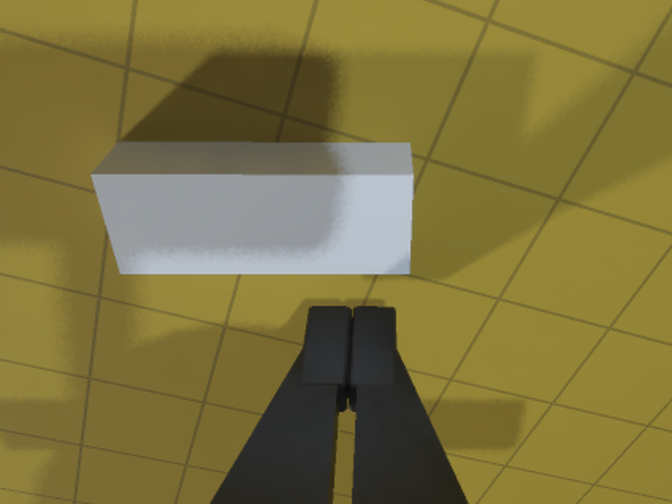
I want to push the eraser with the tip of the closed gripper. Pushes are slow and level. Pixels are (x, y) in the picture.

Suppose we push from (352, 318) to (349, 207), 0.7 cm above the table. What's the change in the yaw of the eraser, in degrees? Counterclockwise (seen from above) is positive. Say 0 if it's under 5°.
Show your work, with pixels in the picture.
In the picture, it goes mostly up.
The center of mass is at (264, 208).
The push's line passes right of the center of mass.
Pushing up, right of the center of mass, turns it counterclockwise.
Answer: 24
